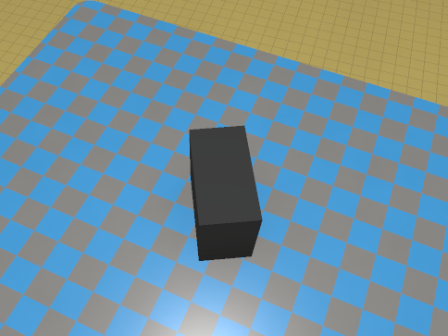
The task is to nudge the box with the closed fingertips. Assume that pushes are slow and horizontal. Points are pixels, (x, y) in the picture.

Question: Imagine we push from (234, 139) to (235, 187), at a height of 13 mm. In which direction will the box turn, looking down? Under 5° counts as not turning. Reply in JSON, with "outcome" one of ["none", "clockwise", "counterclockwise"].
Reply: {"outcome": "clockwise"}
